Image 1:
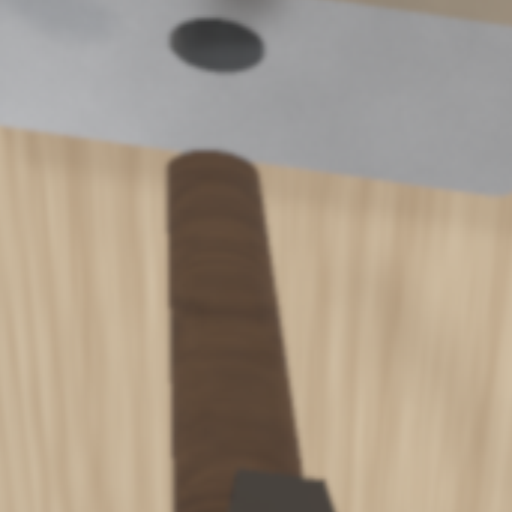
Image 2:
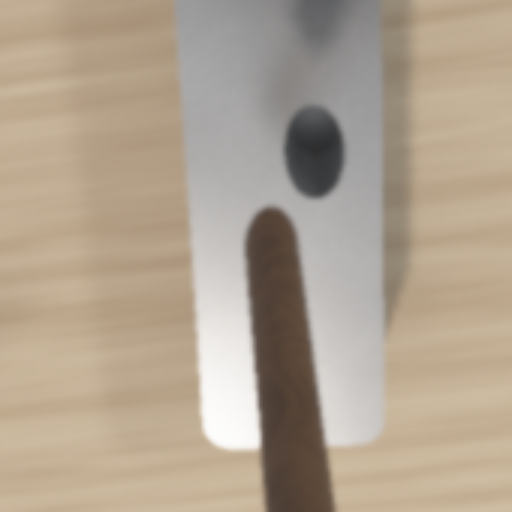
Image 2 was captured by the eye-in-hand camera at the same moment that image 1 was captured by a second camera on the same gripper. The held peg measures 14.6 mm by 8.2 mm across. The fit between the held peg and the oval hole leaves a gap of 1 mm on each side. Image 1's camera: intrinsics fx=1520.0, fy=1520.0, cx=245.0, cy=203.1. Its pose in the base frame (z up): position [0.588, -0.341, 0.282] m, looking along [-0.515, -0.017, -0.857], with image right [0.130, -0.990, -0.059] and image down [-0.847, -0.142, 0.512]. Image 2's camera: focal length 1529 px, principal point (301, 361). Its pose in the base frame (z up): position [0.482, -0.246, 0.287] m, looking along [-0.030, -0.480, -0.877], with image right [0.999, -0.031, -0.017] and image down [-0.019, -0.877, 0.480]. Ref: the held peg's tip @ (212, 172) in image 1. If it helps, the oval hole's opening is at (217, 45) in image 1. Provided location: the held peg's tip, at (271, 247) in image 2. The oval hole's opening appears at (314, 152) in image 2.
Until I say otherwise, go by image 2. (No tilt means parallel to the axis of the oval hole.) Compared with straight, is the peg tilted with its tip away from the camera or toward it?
It's tilted with its tip toward the camera.

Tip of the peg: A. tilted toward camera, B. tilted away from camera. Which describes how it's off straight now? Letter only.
A

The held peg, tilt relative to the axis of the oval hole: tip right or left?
left

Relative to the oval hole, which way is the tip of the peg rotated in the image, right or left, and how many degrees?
Left, 5 degrees
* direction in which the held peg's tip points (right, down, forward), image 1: [-0.06, -0.45, 0.89]
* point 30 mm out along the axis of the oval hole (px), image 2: (312, 225)
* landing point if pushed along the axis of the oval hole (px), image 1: (227, 80)
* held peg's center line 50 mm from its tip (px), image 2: (294, 455)
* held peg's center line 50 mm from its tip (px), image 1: (227, 346)
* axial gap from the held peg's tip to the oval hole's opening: 32 mm

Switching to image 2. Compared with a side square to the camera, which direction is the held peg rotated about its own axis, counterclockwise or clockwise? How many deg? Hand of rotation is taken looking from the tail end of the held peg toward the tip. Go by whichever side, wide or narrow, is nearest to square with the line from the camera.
clockwise, 5°

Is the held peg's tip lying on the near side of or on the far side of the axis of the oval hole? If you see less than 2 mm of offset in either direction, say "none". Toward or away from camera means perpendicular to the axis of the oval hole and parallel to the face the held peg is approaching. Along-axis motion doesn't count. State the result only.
far side

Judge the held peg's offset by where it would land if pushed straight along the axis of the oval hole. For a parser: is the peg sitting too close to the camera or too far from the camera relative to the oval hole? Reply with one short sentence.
It is too far from the camera.

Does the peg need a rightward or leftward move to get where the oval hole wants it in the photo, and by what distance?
Rightward, 6 mm
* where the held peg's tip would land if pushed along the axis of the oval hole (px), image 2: (277, 167)
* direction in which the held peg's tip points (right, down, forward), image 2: [-0.07, -0.57, 0.82]
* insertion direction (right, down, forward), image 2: [0.02, -0.48, 0.88]
